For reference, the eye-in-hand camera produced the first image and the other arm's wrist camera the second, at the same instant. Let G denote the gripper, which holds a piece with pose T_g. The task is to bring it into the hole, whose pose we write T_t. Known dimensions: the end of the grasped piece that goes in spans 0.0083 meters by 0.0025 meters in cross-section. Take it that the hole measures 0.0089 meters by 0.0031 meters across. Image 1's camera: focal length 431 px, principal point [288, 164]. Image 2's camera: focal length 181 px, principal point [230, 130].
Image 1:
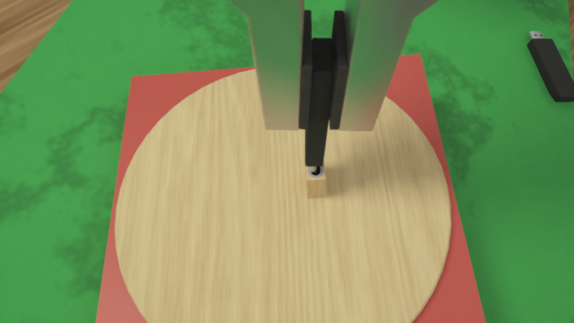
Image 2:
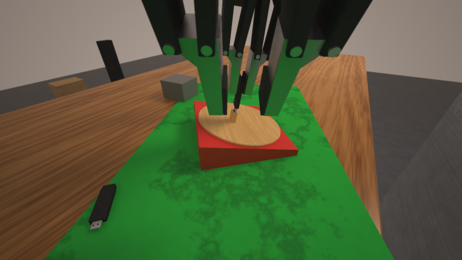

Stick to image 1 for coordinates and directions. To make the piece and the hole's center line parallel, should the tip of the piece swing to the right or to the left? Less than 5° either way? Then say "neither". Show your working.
Tip at [312, 161]
30 mm back along its center line: [318, 101]
If it were straight, that would be at [311, 110]
The difference has a component of 6.8 px to the right
At about 3.71 px/mm, that's 6.8 / 3.71 = 1.8 mm
Its back end leans asin(1.8 / 30) = 3° that way, so its tip points to the left
Answer: neither
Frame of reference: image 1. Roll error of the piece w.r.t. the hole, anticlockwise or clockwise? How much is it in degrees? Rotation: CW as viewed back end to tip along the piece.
clockwise, 3°
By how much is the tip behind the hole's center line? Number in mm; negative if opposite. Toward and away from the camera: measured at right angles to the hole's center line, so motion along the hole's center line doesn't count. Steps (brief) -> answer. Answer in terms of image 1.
Image 1: tip at [312, 161], hole at [315, 163]
Image 2: tip at [235, 110], hole at [234, 110]
Let g be the gap along the axis, d the offset away from image 1's camera, and s the offset to the right in image 1
s ≈ -0.8 mm
In image 1 it looks 0.6 mm out along the axis: 0.45 g + 0.89 d + 0.01 s = 0.6
In image 2 it looks 0.4 mm out along the axis: 0.91 g - 0.4 d - 0.11 s = 0.4
Solving: g = 0.5 mm, d = 0.4 mm
Answer: +0.4
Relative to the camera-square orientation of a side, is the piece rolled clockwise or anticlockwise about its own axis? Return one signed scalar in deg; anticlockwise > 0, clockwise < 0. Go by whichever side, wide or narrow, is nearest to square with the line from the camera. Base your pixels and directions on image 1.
+5
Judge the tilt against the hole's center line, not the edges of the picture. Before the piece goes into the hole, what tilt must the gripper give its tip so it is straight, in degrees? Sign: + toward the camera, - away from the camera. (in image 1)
-6°
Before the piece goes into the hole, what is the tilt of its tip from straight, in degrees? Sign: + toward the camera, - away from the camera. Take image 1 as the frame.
+6°
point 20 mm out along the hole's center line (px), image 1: [314, 132]
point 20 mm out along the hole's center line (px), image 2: [237, 97]
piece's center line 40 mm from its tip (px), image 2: [240, 83]
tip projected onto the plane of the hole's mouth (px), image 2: [235, 111]
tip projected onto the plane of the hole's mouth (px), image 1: [312, 162]
